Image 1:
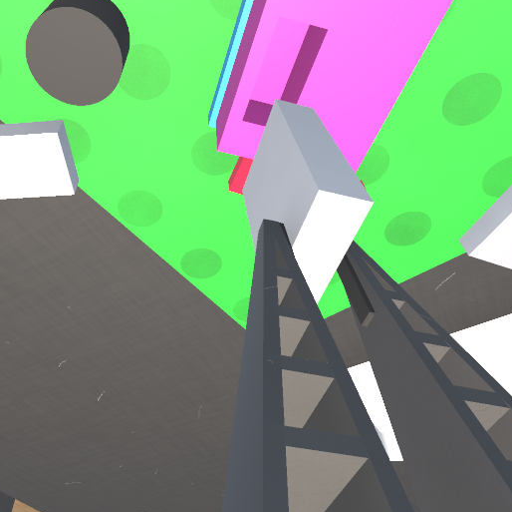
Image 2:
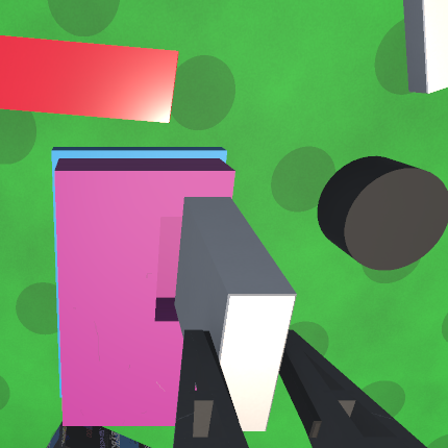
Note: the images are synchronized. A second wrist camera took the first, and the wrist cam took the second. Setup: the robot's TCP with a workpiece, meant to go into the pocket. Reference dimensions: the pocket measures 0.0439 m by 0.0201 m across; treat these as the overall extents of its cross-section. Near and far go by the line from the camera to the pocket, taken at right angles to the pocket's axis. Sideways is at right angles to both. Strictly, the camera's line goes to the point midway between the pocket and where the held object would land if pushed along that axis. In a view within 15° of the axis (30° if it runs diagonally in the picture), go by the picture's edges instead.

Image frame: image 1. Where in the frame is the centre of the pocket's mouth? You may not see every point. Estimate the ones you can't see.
x=282, y=78
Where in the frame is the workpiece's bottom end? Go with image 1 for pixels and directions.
x=275, y=151
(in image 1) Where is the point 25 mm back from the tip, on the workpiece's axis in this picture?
x=287, y=181
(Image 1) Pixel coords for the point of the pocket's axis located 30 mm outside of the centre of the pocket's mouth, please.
x=293, y=109
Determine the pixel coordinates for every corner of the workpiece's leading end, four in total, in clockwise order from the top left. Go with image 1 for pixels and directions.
x=275, y=99, x=311, y=108, x=275, y=196, x=243, y=189
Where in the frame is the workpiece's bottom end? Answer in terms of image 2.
x=200, y=253
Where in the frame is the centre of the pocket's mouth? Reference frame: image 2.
x=182, y=271
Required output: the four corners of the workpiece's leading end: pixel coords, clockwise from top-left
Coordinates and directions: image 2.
x=185, y=197, x=228, y=197, x=214, y=303, x=175, y=303
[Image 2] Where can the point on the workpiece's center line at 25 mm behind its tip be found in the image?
x=214, y=286
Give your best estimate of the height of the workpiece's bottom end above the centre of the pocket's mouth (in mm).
31
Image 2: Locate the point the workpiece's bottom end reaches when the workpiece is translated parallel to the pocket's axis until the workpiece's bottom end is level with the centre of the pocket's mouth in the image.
x=187, y=228
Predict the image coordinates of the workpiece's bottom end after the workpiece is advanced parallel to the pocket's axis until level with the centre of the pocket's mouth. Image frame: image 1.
x=266, y=116
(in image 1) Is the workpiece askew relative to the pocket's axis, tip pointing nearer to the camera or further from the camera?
Further
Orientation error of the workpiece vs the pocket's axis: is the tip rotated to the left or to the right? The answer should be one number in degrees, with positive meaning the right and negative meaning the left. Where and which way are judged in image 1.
-3
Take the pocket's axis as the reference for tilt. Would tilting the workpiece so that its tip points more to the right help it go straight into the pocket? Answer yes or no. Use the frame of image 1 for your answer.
yes
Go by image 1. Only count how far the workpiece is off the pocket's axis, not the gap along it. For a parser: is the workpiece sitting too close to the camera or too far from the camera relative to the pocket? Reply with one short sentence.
It is too far from the camera.
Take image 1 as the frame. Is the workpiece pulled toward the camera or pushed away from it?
pushed
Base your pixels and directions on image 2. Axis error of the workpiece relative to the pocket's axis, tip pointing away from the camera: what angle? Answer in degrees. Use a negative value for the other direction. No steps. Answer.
-4
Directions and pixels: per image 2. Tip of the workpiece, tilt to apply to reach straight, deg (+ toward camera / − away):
-4°
